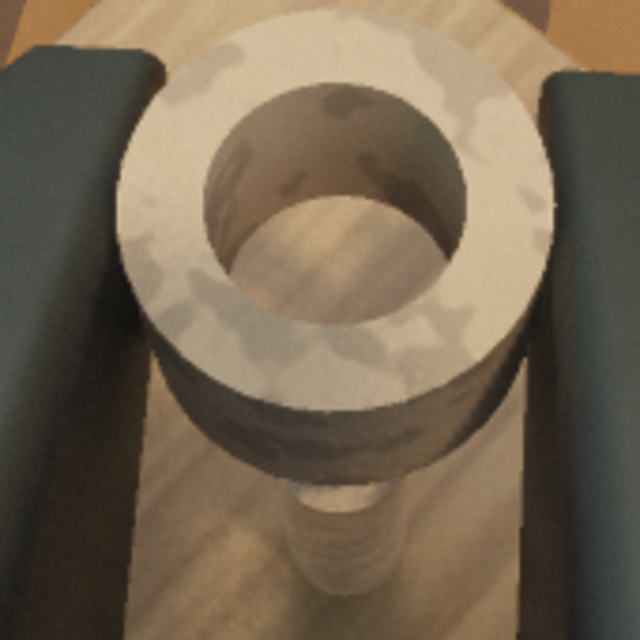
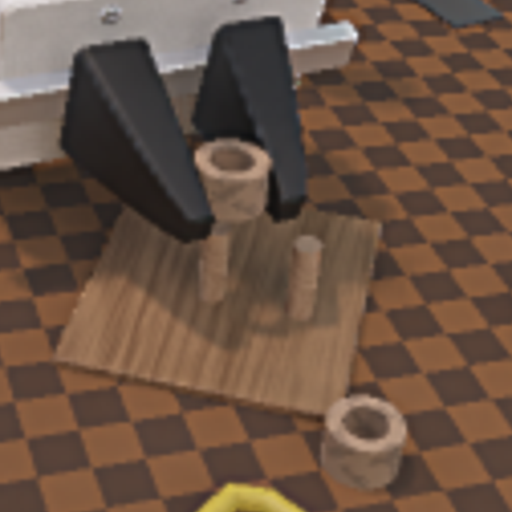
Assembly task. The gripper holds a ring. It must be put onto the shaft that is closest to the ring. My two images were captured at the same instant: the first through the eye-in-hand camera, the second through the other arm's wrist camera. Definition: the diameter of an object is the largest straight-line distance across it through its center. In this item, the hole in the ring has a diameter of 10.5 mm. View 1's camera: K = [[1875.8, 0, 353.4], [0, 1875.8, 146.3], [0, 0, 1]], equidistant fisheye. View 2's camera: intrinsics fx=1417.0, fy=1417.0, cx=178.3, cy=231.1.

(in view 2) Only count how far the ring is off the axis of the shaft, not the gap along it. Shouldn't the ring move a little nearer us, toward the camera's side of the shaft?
No
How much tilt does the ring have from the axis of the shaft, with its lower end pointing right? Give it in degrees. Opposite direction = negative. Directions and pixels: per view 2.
0
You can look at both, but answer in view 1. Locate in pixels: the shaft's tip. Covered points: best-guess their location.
(339, 445)
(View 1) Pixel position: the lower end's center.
(340, 302)
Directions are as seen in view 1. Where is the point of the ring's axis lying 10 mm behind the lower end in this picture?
(335, 215)
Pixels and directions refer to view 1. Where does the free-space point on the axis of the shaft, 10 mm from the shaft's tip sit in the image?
(335, 382)
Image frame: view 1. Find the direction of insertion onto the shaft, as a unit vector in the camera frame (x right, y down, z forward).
[0.01, 0.43, 0.90]
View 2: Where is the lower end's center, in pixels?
(228, 201)
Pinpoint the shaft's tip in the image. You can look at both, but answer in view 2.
(217, 227)
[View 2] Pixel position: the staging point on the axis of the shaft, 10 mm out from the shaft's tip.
(220, 192)
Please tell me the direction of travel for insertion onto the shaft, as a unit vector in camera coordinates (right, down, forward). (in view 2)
[-0.06, 0.81, 0.59]
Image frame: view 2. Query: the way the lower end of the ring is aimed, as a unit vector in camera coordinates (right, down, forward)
[-0.06, 0.81, 0.59]
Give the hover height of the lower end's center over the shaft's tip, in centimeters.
1.0
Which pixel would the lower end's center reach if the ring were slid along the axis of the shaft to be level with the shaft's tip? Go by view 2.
(224, 235)
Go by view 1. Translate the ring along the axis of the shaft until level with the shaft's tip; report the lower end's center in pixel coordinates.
(343, 372)
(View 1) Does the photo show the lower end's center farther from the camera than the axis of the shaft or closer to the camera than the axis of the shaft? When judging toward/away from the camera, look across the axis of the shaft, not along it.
farther
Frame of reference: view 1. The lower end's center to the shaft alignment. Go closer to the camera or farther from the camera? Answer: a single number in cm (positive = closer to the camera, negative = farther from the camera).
+0.4
